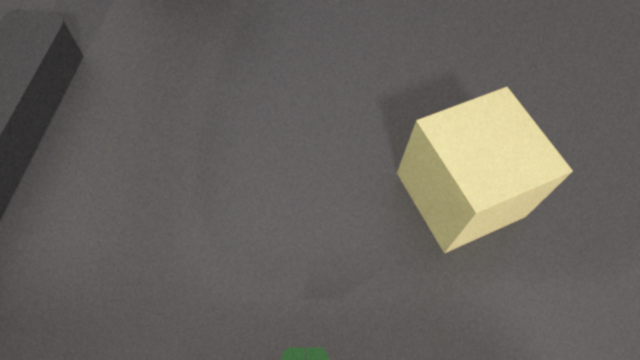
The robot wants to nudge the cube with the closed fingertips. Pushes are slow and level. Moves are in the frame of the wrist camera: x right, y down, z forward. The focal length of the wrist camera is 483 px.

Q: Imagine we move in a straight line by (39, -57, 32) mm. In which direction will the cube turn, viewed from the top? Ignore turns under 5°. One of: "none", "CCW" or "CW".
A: CW

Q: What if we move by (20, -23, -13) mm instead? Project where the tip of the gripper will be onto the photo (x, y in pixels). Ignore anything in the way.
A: (390, 274)

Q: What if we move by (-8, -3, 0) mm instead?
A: (272, 342)

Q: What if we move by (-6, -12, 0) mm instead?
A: (281, 307)
